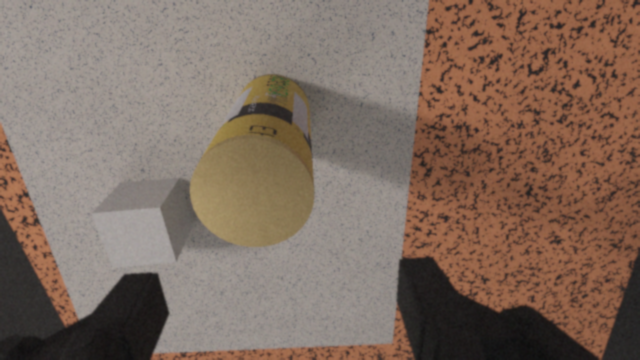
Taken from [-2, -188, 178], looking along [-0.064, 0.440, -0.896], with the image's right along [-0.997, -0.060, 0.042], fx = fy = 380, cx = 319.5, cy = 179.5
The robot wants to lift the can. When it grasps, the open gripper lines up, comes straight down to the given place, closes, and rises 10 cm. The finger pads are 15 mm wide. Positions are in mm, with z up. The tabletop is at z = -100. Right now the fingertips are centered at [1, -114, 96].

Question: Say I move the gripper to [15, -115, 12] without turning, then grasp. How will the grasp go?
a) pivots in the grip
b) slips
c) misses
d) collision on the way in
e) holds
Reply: e

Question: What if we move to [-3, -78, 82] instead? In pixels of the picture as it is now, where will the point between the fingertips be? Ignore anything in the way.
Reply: [293, 335]

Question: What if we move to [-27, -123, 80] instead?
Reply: [374, 228]
